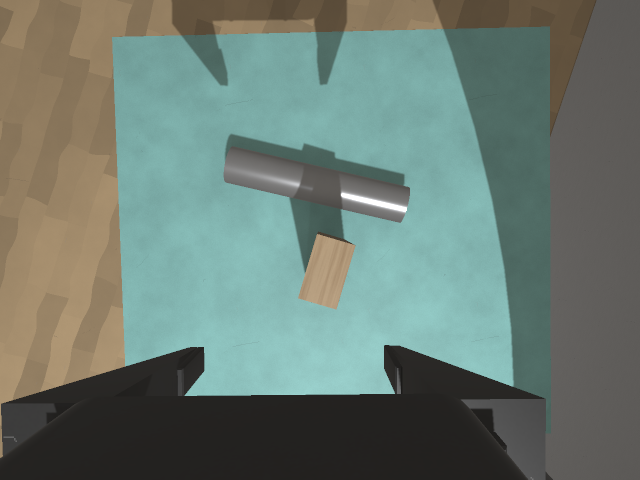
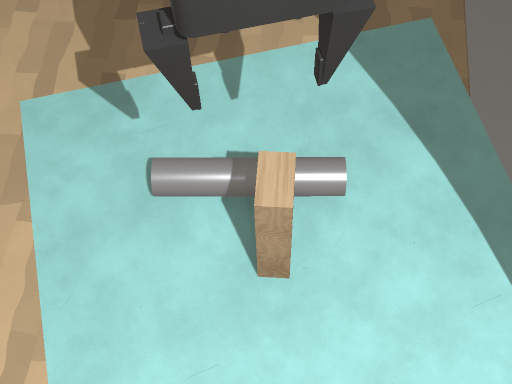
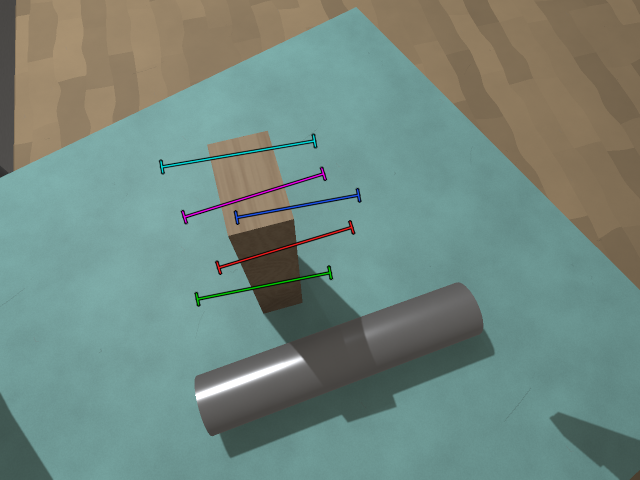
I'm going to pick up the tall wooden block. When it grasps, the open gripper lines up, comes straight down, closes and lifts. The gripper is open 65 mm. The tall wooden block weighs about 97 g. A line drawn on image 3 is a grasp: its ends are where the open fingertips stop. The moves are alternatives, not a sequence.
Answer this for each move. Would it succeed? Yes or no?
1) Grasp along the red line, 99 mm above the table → Yes
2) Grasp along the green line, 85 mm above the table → No
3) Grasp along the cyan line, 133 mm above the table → No
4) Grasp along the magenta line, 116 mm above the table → Yes
